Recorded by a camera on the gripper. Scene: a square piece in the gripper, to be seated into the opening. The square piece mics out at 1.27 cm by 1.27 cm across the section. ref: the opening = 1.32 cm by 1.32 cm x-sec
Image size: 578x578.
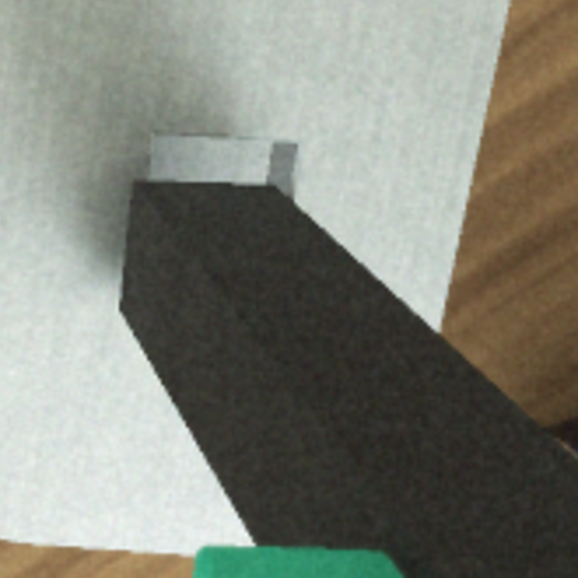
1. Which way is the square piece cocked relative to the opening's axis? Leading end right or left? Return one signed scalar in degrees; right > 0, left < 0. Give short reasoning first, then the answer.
Leading end at (194, 246)
50 mm back along its center line: (411, 516)
If it were straight, that would be at (421, 517)
The difference has a component of 10.5 px left
At about 17.05 px/mm, that's 10.5 / 17.05 = 0.6 mm
Its tail end leans asin(0.6 / 50) = 1° that way, so its leading end points right
Answer: 1

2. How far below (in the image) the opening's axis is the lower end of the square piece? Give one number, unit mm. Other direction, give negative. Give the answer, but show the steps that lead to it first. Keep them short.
Leading end at (194, 246), opening at (216, 207)
Gap along the axis ≈ 1.9 mm
Pushed straight in, it lands at (189, 240)
Its miss has a component of 33.1 px down in the image
Scale that way ≈ 10.23 px/mm
Offset = 33.1 / 10.23 = 3.2 mm
Answer: 3.2

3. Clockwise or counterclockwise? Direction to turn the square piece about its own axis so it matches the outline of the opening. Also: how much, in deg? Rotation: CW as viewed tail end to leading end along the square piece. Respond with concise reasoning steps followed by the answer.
Across its leading end, its midline runs from (124, 244) to (264, 249)
Matched to the opening, that would run from (125, 242) to (264, 251)
So it's rolled about 2° counterclockwise
Answer: clockwise, 2 degrees

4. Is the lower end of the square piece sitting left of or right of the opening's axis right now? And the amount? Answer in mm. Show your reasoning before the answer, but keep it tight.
Leading end at (194, 246), opening at (216, 207)
Gap along the axis ≈ 1.9 mm
Pushed straight in, it lands at (189, 240)
Its miss has a component of 23.8 px left
Scale that way ≈ 10.87 px/mm
Offset = 23.8 / 10.87 = 2.2 mm
Answer: left, 2.2 mm

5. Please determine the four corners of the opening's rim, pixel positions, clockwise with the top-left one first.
(155, 135), (299, 144), (276, 278), (135, 269)

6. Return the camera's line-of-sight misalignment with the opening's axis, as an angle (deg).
24 degrees

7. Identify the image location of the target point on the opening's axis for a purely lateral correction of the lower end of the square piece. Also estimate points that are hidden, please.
(222, 214)

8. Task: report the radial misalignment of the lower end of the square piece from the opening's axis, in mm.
3.9 mm
